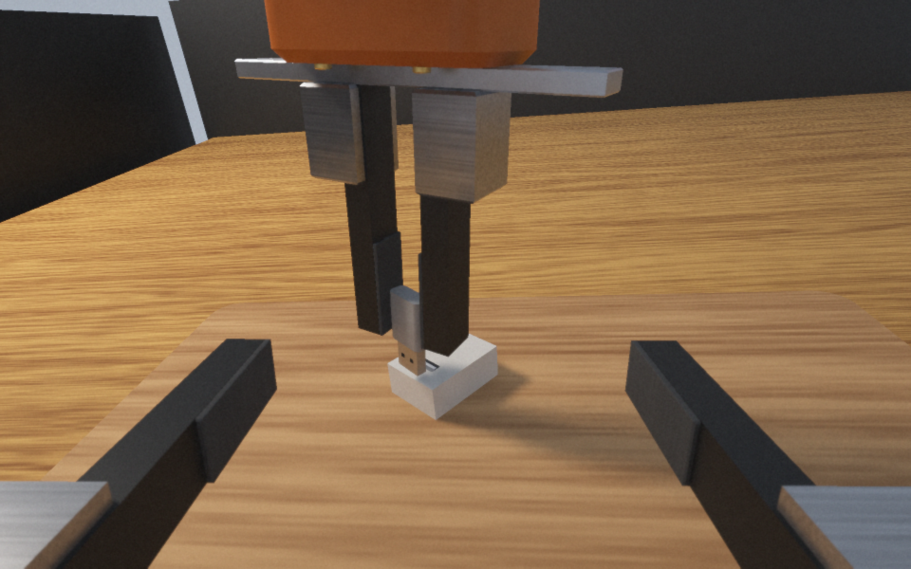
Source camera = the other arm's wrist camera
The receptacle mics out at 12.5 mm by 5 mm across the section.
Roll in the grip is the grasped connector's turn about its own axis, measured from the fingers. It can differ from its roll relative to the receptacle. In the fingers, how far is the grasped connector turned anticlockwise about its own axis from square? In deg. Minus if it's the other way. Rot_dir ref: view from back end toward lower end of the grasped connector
-18
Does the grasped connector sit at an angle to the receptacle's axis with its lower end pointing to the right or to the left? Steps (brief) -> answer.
Lower end at [412, 367]
30 mm back along its center line: [409, 300]
If it were straight, that would be at [403, 301]
The difference has a component of 6.1 px to the right
At about 2.73 px/mm, that's 6.1 / 2.73 = 2.2 mm
Its back end leans asin(2.2 / 30) = 4° that way, so its lower end points to the left
Answer: Left
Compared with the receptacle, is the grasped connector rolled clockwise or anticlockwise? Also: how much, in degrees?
3° clockwise
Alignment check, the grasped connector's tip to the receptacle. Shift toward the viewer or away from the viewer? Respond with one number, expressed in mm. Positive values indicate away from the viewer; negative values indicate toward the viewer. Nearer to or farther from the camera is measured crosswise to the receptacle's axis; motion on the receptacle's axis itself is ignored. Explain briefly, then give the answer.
Lower end at [412, 367], receptacle at [425, 363]
Gap along the axis ≈ 5.9 mm
Pushed straight in, it lands at [413, 379]
Its miss has a component of 14.4 px toward the viewer
Scale that way ≈ 1.45 px/mm
Offset = 14.4 / 1.45 = 9.9 mm
Answer: 9.9
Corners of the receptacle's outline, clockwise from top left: [411, 361], [420, 355], [440, 366], [431, 372]
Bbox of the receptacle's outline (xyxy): [411, 355, 440, 372]
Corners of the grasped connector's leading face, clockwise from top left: [398, 363], [407, 359], [426, 372], [417, 376]
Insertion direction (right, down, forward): [0.07, 0.89, 0.45]
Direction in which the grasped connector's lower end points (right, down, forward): [0.00, 0.90, 0.44]
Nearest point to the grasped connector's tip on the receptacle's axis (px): [424, 351]
